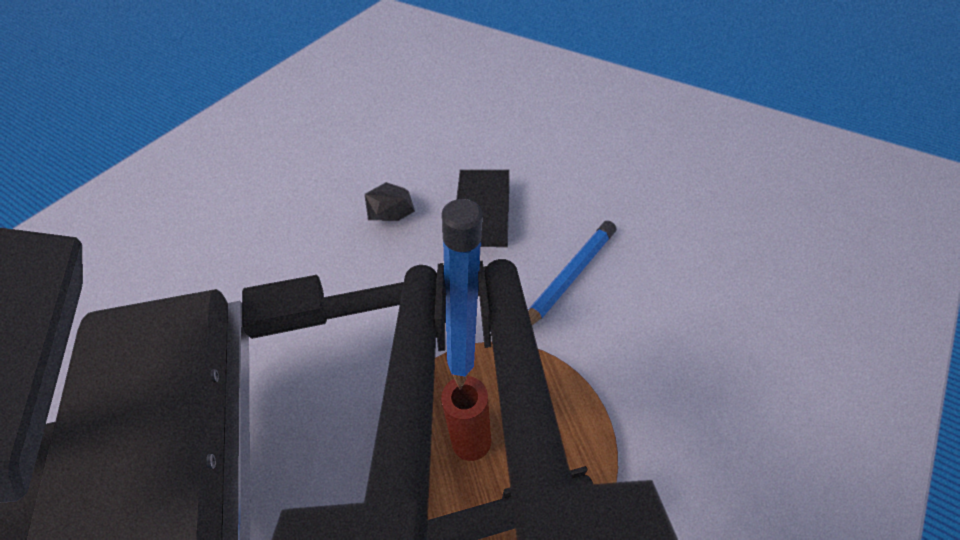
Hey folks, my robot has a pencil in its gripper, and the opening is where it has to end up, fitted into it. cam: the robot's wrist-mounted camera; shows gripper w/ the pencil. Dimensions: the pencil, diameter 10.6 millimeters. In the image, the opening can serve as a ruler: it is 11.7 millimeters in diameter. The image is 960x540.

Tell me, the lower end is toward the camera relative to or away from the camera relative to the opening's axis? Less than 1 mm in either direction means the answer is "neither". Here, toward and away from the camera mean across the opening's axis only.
Away
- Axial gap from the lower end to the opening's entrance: 3.1 mm
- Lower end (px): (460, 388)
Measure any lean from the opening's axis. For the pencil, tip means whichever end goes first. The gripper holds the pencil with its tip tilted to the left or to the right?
The tip is tilted to the left.
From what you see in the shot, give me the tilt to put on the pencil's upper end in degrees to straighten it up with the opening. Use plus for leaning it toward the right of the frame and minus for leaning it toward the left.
-4°
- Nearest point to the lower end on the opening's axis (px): (464, 393)
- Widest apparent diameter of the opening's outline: 27 px
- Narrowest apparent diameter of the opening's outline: 25 px
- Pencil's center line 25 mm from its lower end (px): (460, 362)
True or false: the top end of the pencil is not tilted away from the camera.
True
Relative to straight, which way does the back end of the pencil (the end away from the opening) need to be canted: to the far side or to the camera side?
Far side
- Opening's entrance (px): (464, 396)
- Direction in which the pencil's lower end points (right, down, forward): [-0.03, 0.58, 0.81]
